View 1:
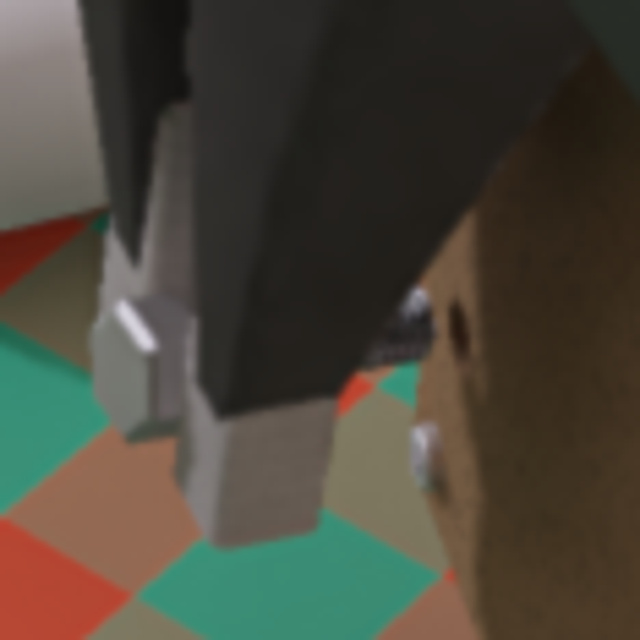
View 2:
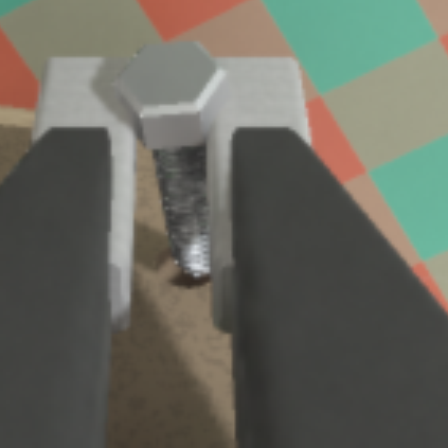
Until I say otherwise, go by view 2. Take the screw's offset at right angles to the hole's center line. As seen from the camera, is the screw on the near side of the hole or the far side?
near
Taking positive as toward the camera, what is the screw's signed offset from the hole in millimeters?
+1.0 mm
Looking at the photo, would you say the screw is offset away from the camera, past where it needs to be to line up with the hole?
No
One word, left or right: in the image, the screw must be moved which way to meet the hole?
left
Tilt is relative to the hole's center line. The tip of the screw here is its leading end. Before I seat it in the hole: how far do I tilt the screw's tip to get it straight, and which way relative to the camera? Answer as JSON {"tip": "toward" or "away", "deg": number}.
{"tip": "toward", "deg": 15}
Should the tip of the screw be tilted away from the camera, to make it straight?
No
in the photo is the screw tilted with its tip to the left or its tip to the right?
right
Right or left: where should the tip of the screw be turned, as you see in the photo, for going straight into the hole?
left
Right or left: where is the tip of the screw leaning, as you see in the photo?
right
